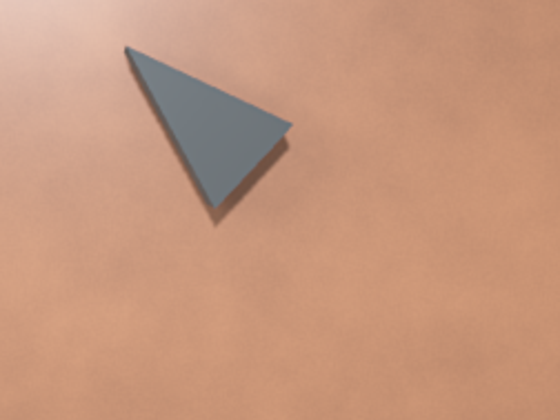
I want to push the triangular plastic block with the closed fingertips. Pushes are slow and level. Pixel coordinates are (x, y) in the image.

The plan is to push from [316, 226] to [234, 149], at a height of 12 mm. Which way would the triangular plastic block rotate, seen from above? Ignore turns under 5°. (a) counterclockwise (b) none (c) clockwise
b
